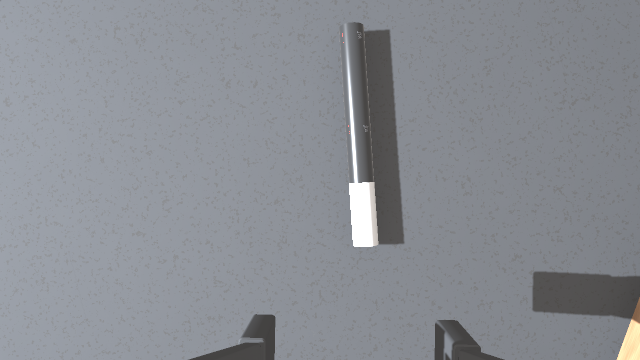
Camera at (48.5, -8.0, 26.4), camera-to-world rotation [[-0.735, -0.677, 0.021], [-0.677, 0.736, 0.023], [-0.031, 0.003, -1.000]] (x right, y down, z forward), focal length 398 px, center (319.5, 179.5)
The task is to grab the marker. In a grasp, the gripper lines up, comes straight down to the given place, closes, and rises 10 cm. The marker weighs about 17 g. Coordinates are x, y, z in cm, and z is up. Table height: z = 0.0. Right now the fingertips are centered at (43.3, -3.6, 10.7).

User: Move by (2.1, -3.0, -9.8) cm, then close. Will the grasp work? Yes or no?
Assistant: Yes

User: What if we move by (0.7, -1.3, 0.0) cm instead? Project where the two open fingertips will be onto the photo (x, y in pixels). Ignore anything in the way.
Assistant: (284, 309) and (443, 314)

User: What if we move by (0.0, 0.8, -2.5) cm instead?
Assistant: (271, 334) and (408, 338)
